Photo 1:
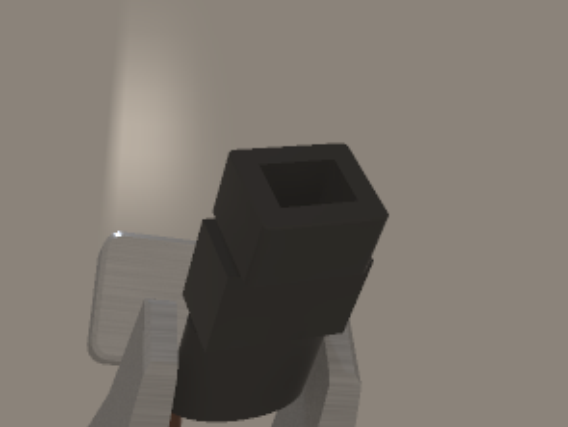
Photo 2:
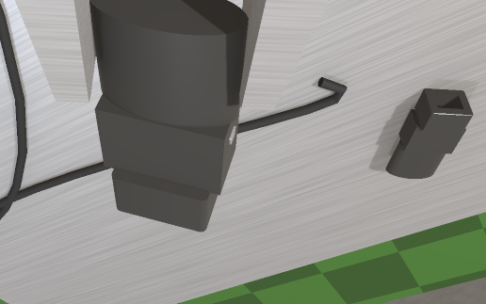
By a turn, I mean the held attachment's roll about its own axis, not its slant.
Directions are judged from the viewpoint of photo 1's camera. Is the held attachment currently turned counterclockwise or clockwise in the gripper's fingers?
Counterclockwise
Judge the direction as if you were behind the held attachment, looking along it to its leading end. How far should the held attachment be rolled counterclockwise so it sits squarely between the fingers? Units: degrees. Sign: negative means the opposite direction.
16
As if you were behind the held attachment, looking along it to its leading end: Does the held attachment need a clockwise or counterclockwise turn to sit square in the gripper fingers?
Counterclockwise
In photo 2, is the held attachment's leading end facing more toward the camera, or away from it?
Away
